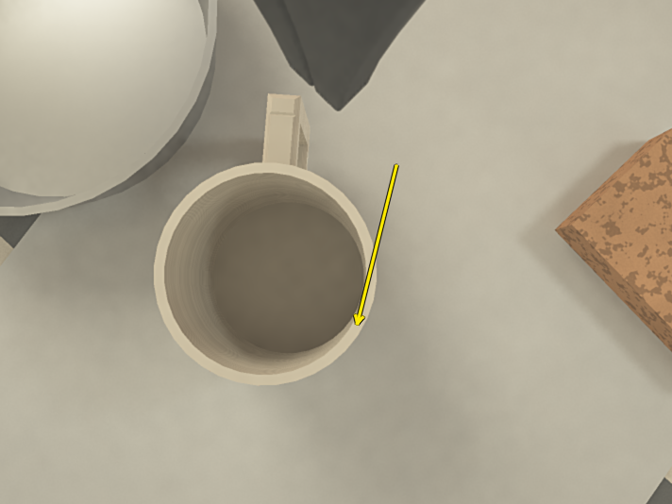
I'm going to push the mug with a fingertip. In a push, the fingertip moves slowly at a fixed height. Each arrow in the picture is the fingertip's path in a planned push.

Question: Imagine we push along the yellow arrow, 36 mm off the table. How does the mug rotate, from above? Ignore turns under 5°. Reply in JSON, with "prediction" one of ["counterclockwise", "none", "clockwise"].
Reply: {"prediction": "clockwise"}
